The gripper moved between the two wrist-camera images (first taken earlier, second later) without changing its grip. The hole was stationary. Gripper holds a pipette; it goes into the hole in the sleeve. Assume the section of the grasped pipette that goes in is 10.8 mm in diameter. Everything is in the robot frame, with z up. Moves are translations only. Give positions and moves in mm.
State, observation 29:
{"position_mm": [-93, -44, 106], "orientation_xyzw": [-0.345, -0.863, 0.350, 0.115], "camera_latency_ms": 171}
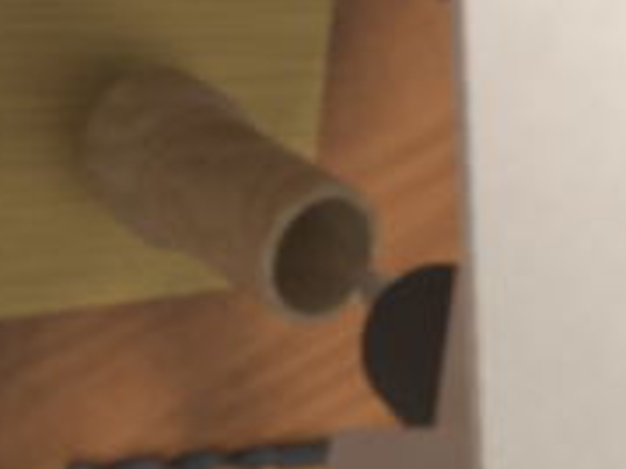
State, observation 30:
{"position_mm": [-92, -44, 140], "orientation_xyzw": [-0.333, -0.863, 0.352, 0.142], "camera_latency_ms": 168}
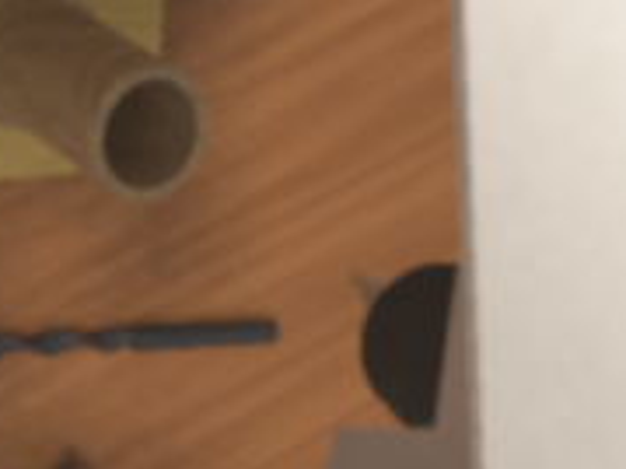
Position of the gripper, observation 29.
[-93, -44, 106]
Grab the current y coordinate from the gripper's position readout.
-44 mm
